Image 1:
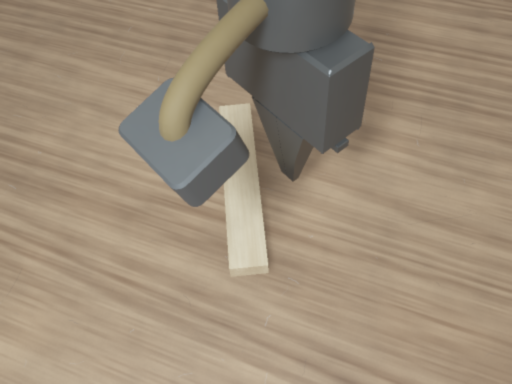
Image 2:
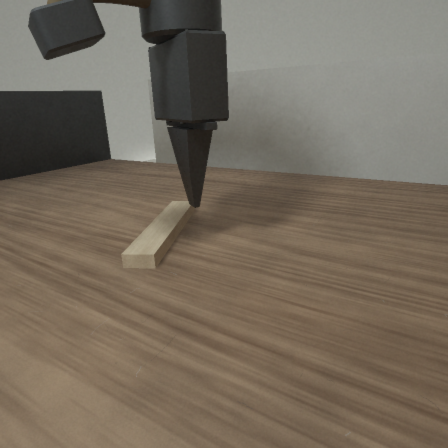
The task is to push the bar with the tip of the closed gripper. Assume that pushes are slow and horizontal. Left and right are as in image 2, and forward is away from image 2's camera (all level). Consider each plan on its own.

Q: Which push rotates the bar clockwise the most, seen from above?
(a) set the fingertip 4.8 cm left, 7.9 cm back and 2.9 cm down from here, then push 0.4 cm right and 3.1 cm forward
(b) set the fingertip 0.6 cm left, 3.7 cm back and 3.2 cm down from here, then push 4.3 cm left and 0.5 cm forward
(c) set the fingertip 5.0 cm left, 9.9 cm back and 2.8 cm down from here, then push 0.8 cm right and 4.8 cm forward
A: (b)
